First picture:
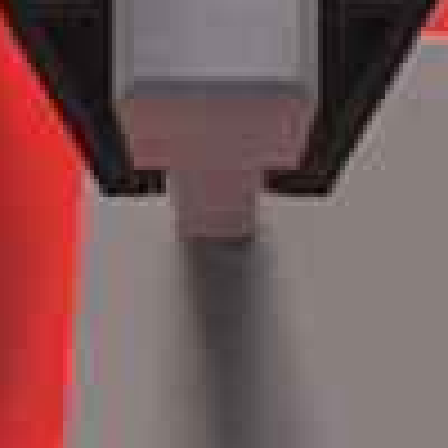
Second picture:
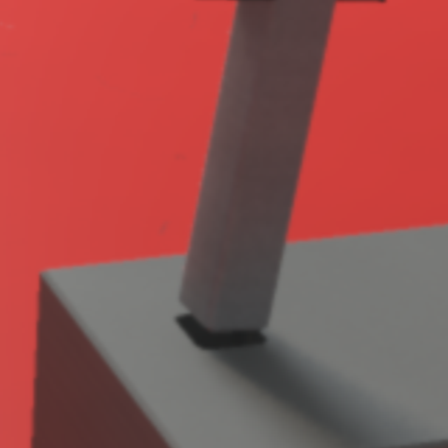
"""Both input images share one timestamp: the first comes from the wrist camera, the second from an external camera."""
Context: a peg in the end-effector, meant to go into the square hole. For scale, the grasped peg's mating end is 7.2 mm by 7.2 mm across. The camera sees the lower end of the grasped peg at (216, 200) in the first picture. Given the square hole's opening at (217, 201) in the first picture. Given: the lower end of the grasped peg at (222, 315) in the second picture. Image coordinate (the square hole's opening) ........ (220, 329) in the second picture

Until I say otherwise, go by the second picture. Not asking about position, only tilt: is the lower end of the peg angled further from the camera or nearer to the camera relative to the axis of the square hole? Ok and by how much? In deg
3 degrees nearer
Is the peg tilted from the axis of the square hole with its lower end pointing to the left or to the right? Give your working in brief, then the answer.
Lower end at (222, 315)
30 mm back along its center line: (280, 31)
If it were straight, that would be at (243, 31)
The difference has a component of 36.4 px to the right
At about 10.71 px/mm, that's 36.4 / 10.71 = 3.4 mm
Its top leans asin(3.4 / 30) = 7° that way, so its lower end points to the left
Final answer: left
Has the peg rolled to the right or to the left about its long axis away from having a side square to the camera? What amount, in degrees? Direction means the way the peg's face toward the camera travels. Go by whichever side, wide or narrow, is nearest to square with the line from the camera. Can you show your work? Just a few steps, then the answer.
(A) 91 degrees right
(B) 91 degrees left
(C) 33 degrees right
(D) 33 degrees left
Across its lower end, its midline runs from (194, 316) to (250, 315)
Square to the camera, that would run from (190, 308) to (253, 323)
So it's rolled about 33° to the right
Final answer: C
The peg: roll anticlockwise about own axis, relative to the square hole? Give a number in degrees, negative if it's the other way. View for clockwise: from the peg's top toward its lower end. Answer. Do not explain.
+4
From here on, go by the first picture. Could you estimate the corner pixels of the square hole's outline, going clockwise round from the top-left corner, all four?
(180, 159), (260, 163), (255, 244), (174, 240)
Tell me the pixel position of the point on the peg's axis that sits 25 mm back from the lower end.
(216, 160)
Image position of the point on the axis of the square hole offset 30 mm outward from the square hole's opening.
(168, 150)
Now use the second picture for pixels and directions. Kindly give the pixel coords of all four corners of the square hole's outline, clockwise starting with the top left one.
(170, 315), (239, 307), (271, 342), (200, 351)
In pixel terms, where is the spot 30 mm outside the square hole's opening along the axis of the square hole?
(241, 46)
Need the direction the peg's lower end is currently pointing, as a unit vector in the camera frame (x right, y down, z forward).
[-0.14, 0.95, 0.29]
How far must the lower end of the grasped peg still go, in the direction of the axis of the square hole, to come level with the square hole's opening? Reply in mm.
1.5 mm
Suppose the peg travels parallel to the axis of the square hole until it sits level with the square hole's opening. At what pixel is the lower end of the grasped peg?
(221, 329)
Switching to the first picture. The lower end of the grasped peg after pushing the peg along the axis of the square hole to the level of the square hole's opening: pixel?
(218, 202)
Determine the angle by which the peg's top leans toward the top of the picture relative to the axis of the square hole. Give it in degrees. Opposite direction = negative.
0
